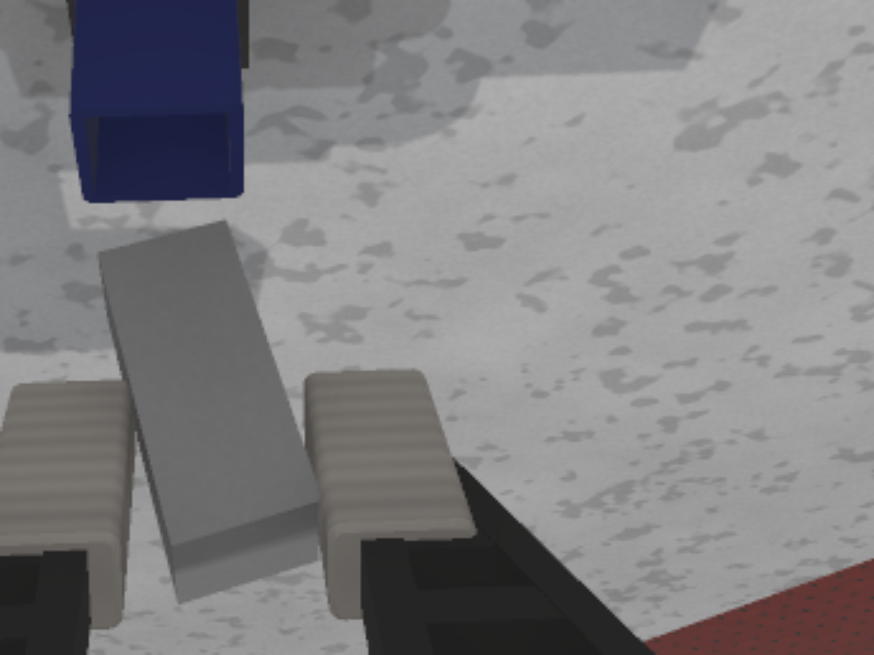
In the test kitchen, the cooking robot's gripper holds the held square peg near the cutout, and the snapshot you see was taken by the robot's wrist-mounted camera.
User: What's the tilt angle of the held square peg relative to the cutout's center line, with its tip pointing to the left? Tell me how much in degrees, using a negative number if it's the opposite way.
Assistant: 14

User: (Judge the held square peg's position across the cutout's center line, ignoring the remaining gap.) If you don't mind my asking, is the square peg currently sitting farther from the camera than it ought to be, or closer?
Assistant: farther

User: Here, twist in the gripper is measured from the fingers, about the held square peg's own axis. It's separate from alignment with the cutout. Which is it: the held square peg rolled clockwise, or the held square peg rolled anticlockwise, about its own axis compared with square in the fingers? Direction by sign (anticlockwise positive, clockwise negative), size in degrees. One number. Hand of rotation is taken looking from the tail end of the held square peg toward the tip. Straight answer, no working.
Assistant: 0

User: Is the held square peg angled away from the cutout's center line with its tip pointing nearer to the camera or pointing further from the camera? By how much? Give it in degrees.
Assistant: further, 4 deg

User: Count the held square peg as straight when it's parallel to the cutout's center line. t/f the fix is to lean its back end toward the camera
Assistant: false
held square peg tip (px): (165, 271)
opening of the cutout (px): (159, 155)
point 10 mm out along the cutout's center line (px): (160, 255)
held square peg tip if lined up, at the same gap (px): (160, 192)
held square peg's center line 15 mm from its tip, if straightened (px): (166, 427)
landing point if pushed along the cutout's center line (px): (165, 236)
